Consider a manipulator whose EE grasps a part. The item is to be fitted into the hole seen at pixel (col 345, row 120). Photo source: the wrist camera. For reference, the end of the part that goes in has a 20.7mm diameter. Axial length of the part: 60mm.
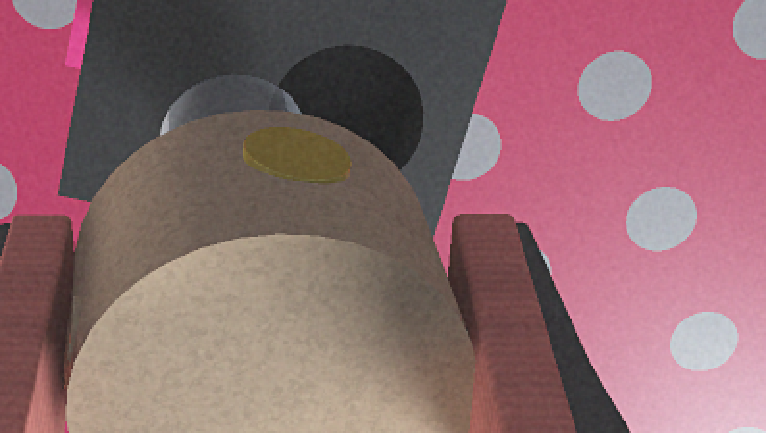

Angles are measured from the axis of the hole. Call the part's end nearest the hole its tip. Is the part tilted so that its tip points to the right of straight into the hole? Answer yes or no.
no
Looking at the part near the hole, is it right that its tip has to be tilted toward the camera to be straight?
No
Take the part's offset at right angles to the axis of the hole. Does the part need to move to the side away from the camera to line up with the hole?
Yes
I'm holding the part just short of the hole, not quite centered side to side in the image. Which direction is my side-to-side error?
Leftward.
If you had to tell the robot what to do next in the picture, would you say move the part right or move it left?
I'd say move it right.
